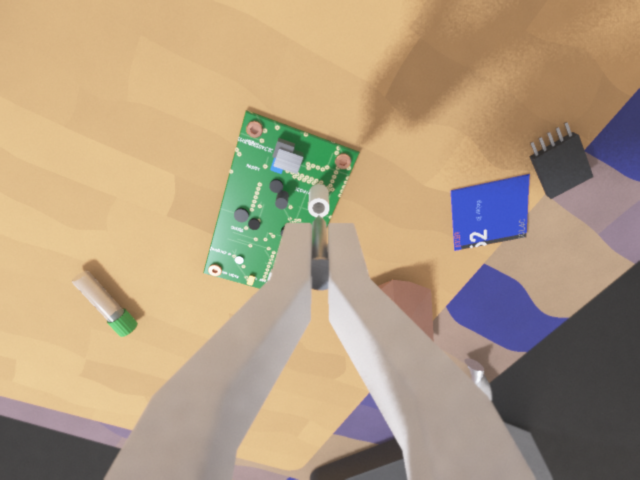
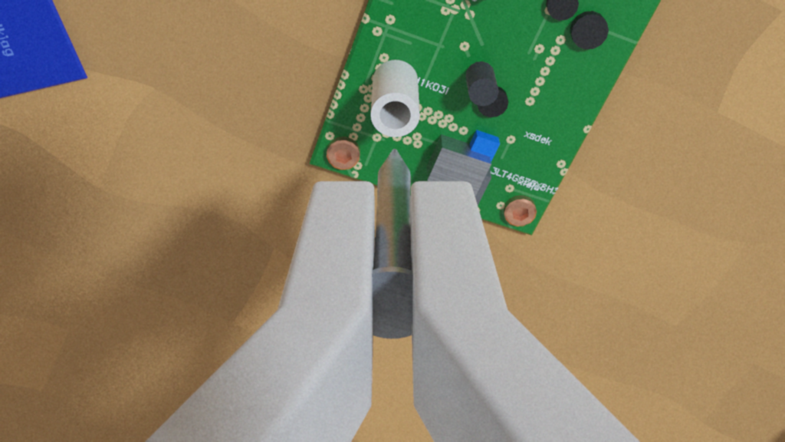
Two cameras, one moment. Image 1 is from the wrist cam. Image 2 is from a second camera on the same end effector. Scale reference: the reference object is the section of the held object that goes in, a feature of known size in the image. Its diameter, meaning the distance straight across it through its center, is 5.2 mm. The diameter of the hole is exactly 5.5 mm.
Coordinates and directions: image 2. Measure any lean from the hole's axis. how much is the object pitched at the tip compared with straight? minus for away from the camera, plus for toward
+1.8°
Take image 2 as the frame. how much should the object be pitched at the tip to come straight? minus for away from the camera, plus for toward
-1.8°
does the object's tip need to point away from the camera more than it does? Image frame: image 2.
yes
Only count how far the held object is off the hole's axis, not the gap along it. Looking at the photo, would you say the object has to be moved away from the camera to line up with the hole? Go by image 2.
No
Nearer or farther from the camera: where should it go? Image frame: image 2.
nearer
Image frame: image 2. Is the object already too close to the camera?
No
